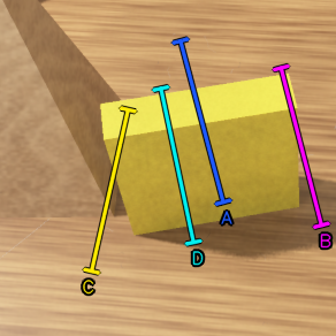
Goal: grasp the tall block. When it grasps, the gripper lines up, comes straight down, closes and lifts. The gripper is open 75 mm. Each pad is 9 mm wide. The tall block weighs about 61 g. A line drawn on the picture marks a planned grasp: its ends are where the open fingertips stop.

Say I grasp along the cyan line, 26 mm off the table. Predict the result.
It's held firmly, and lifts cleanly.
